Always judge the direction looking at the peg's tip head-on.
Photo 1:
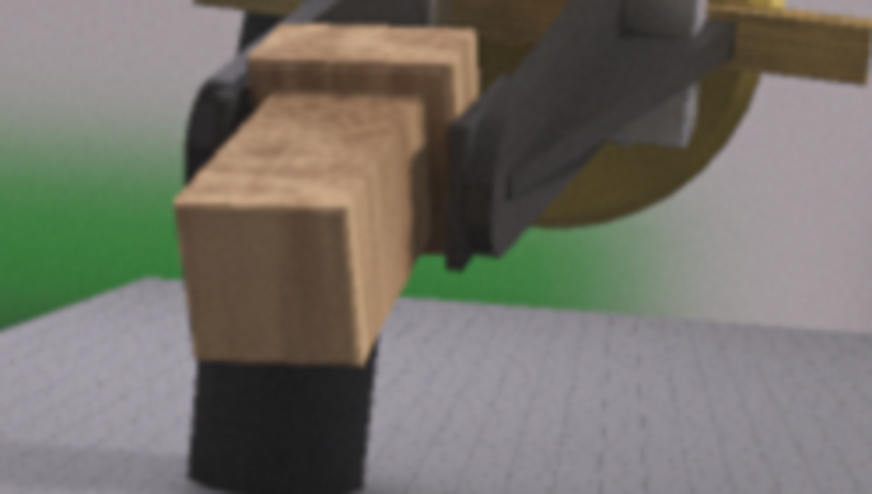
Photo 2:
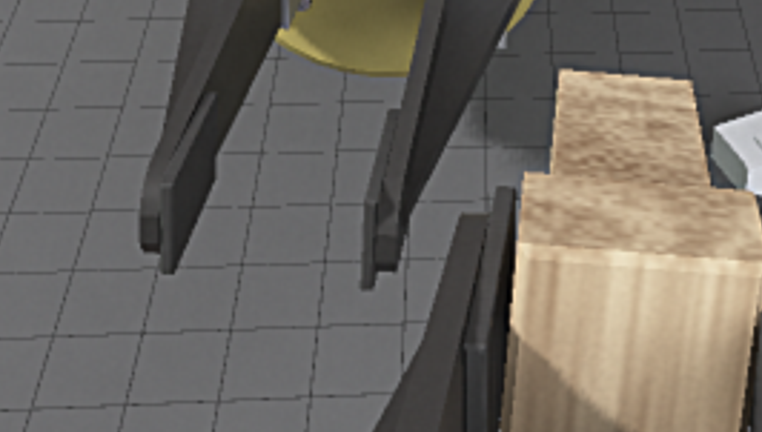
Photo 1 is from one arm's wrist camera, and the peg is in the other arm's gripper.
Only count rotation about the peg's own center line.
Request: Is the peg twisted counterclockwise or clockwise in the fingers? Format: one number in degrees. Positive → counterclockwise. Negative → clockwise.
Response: 4
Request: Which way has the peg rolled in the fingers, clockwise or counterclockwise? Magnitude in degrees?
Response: Counterclockwise, 4 degrees
